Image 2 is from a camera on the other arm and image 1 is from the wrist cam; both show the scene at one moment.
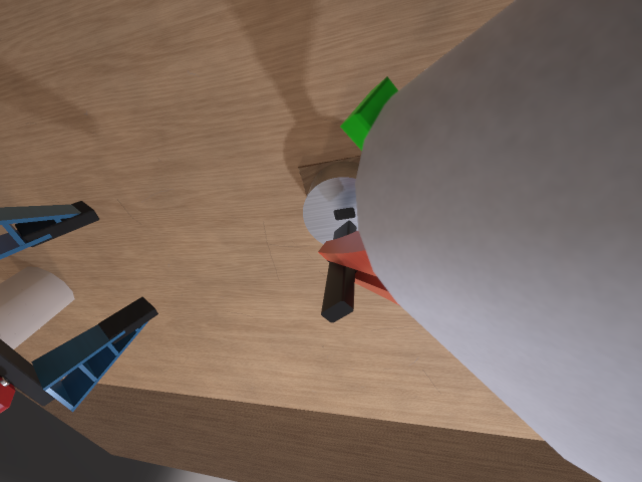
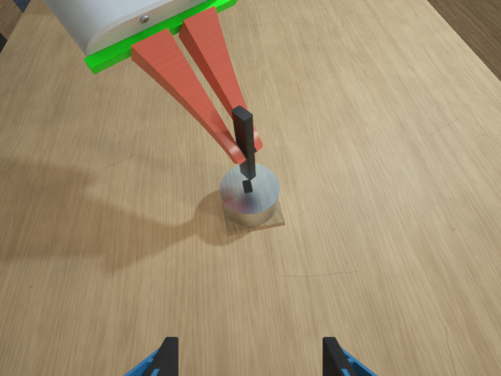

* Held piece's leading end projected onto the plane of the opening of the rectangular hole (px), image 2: (248, 184)
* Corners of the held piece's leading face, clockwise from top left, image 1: (333, 232), (349, 219), (357, 227), (341, 240)
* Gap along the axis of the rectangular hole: 18.0 mm
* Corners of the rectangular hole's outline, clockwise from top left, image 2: (242, 180), (250, 179), (253, 191), (244, 193)
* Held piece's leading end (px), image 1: (345, 230)
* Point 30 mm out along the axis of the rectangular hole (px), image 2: (246, 166)
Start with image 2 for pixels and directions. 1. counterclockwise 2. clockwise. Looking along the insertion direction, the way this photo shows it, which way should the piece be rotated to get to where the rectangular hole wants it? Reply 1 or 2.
2
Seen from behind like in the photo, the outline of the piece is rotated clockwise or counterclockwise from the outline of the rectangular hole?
counterclockwise
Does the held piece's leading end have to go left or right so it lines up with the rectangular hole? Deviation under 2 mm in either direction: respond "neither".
neither
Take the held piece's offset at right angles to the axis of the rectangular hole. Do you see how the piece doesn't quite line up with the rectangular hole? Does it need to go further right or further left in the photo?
It needs to go further left.
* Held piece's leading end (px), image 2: (248, 173)
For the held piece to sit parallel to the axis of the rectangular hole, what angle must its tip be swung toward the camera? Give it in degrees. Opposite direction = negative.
-0.5
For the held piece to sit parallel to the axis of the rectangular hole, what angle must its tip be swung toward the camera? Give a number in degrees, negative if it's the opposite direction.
-0.5
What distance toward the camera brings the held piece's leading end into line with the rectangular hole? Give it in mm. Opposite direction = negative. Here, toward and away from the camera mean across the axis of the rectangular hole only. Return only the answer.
+1.5
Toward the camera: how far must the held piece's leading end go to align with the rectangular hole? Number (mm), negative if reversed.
+1.5
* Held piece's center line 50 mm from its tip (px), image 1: (339, 286)
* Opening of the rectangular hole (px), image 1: (344, 213)
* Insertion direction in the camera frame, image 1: [0.13, -0.57, 0.81]
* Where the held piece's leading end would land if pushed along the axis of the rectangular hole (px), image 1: (347, 215)
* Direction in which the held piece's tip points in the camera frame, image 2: [0.05, 0.52, 0.85]
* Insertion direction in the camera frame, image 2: [0.03, 0.52, 0.86]
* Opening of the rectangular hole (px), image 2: (247, 186)
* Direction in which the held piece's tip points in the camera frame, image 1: [0.12, -0.55, 0.82]
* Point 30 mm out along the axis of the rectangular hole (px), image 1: (341, 239)
